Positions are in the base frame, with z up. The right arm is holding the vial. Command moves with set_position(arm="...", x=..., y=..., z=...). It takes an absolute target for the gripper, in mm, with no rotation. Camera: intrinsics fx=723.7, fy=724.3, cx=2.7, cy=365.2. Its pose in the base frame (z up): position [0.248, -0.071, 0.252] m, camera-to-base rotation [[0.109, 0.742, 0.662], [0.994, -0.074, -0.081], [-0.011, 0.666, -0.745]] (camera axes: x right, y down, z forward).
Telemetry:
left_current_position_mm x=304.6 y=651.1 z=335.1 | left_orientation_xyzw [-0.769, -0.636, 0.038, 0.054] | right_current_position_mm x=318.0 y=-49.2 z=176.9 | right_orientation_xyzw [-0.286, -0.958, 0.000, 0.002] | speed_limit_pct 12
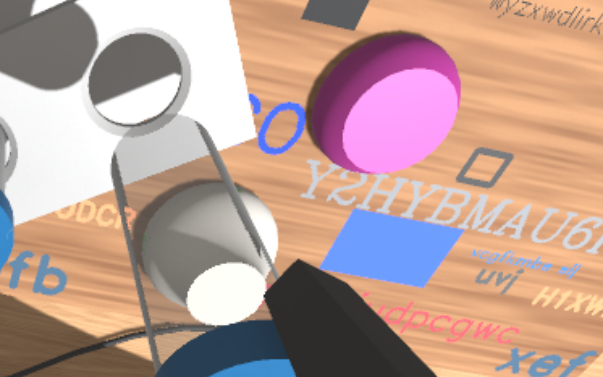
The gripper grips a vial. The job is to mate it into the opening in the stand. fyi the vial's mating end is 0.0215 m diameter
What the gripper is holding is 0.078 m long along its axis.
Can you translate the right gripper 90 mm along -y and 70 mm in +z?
set_position(arm="right", x=318.0, y=-139.2, z=246.9)
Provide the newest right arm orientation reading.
[-0.286, -0.958, 0.000, 0.002]
